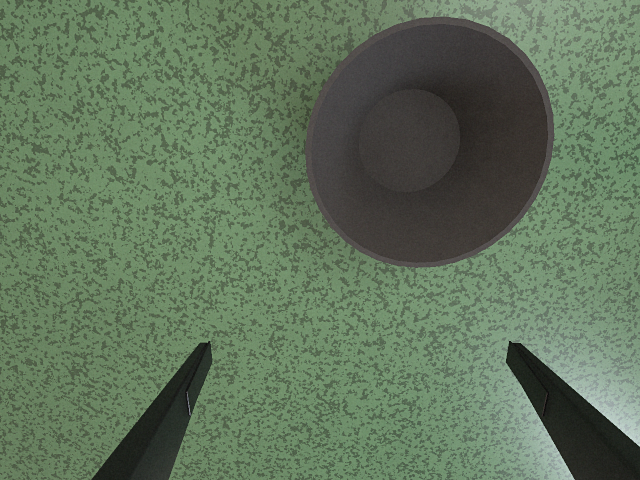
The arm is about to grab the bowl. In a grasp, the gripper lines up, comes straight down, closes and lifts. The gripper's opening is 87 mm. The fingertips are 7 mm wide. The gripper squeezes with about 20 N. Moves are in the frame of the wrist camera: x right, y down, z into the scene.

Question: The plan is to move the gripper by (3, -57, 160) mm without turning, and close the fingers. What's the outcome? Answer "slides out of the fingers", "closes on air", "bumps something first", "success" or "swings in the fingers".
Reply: swings in the fingers
